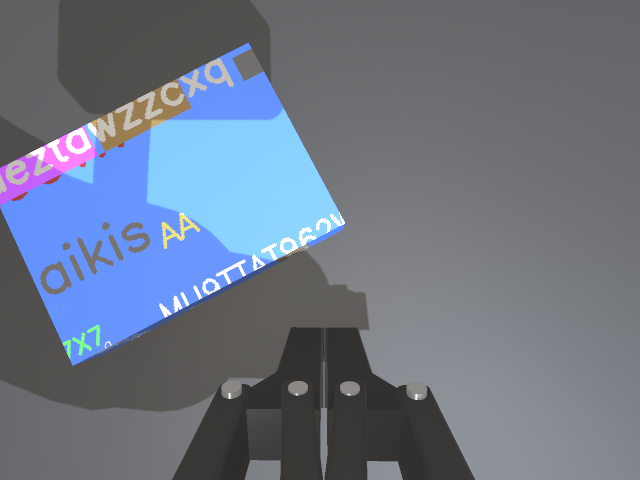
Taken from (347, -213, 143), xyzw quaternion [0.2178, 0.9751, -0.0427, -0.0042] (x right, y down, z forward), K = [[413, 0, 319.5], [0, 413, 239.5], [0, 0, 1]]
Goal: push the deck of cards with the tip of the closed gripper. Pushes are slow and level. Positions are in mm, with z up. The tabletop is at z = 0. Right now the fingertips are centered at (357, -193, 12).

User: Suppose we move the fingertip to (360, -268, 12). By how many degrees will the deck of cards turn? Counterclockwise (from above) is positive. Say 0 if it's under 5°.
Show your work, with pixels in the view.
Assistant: The push goes from (324, 347) to (215, 138).
In the view, it goes mostly up.
The center of mass is at (174, 204). Projected to the push's height, it's at (170, 202).
The push's line passes right of the center of mass.
Pushing up, right of the center of mass, turns it counterclockwise.
Answer: 42
